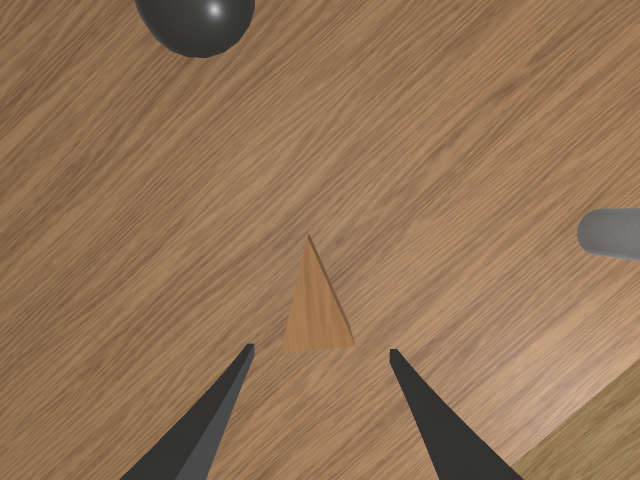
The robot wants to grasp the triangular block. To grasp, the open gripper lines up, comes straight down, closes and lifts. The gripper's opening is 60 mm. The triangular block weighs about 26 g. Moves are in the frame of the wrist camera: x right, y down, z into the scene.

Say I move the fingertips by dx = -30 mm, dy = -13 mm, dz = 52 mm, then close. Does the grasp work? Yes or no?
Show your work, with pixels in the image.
Open fingertips: (220, 299) and (320, 303)
Their height above the table: 10 mm
Way in: a finger hits the triangular block at (325, 321).
Answer: No

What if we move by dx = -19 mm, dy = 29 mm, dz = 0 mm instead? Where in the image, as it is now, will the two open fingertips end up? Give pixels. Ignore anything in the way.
(212, 415) and (347, 420)

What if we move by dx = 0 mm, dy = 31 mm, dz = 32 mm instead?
(266, 387) and (377, 391)

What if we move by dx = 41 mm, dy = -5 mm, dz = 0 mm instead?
(346, 337) and (481, 343)

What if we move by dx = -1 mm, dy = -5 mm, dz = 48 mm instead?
(268, 313) and (370, 317)

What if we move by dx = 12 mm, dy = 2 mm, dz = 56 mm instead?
(292, 321) and (390, 325)

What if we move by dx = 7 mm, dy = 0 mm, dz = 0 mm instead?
(270, 349) and (405, 354)

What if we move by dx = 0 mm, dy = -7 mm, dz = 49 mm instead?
(270, 309) and (372, 313)

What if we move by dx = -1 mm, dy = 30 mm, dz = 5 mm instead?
(254, 411) and (385, 415)
